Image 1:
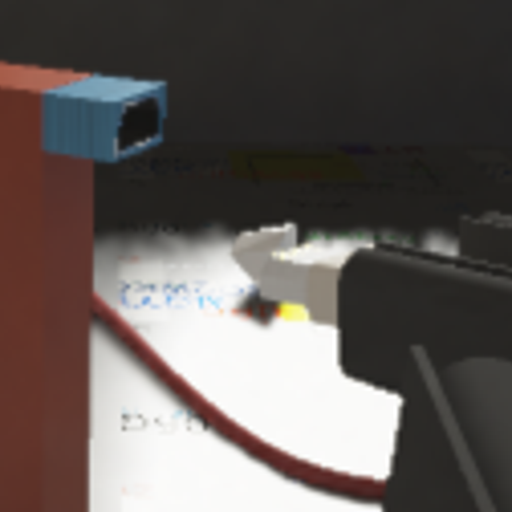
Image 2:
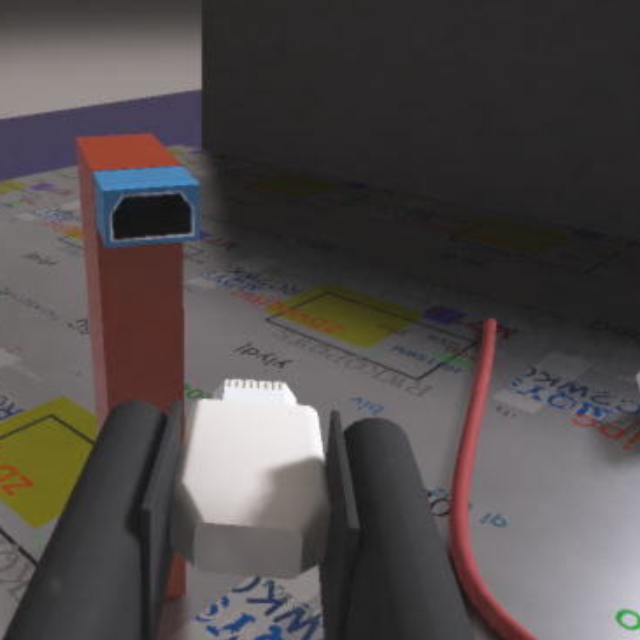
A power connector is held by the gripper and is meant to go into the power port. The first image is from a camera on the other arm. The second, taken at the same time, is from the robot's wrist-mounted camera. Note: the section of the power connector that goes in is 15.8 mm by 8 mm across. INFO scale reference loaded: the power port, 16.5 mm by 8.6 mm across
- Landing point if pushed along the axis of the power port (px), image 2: (217, 339)
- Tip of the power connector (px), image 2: (253, 399)
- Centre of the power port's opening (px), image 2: (152, 216)
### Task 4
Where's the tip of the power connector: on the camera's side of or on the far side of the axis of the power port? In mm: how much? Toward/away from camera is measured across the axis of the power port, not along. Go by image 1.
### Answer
22.7 mm to the far side
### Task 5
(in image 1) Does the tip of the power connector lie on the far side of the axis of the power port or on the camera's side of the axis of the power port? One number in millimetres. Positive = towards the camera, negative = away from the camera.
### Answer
-22.7
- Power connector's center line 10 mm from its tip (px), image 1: (326, 278)
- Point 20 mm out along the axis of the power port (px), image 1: (233, 135)
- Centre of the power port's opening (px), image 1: (139, 122)
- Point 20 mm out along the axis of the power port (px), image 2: (173, 247)
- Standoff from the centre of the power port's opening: 26.8 mm
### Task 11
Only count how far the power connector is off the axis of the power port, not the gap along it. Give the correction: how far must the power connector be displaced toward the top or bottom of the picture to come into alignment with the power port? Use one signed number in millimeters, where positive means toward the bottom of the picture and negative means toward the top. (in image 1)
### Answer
-23.6 mm
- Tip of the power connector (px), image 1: (287, 269)
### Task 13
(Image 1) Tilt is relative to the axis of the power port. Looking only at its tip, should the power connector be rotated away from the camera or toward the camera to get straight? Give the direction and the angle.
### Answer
Toward the camera, 20°
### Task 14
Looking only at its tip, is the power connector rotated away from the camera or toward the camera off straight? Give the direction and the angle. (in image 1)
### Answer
Away from the camera, 20°
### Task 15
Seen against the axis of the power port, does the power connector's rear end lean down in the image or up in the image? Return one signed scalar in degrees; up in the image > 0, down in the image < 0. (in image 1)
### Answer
0
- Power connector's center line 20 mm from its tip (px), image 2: (251, 447)
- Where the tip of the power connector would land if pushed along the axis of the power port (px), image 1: (168, 245)
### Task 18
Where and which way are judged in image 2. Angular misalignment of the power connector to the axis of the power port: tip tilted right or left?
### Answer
Right
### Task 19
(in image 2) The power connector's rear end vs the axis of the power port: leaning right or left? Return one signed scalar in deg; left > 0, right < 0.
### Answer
19
